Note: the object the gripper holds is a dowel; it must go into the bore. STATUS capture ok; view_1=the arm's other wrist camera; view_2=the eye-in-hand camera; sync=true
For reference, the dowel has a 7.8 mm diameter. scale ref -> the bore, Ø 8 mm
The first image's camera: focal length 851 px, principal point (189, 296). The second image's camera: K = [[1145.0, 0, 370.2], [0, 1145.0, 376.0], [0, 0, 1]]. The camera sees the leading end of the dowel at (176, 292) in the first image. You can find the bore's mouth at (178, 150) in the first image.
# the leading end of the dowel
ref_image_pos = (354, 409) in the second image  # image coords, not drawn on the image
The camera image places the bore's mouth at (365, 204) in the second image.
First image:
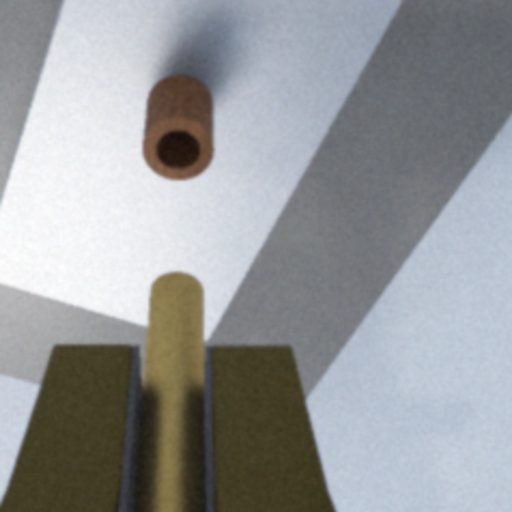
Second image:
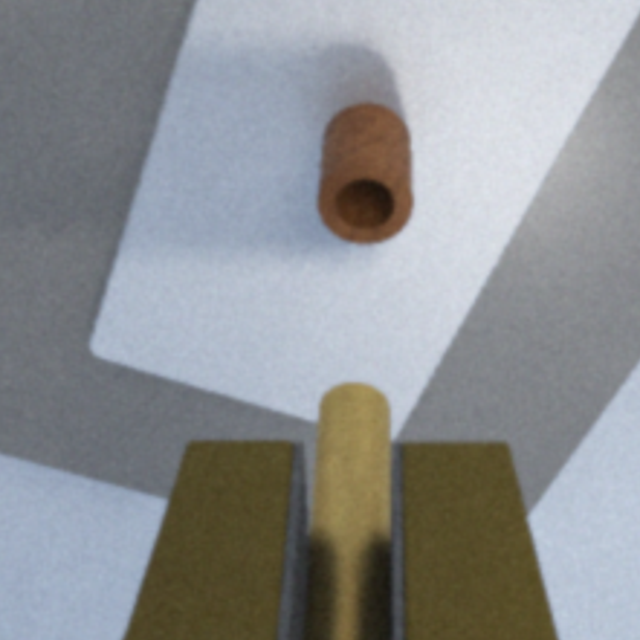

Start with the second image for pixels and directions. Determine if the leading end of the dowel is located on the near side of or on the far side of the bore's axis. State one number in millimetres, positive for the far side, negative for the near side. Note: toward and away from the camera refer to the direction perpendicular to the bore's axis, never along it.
1
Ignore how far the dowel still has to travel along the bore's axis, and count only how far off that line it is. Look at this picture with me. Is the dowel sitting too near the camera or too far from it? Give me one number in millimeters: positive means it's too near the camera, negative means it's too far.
-1 mm
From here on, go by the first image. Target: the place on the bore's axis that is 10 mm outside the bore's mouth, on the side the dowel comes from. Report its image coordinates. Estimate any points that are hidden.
(176, 180)
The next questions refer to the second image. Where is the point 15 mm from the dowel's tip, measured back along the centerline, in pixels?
(351, 511)
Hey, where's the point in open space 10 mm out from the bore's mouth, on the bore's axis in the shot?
(364, 246)
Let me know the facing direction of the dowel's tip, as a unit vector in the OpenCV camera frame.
[0.01, -0.65, 0.76]
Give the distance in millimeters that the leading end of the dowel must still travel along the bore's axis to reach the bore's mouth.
40 mm
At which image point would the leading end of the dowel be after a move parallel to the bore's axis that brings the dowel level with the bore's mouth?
(360, 209)
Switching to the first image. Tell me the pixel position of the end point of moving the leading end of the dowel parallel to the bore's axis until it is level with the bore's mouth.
(181, 146)
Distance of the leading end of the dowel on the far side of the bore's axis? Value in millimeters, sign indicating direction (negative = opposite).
-1
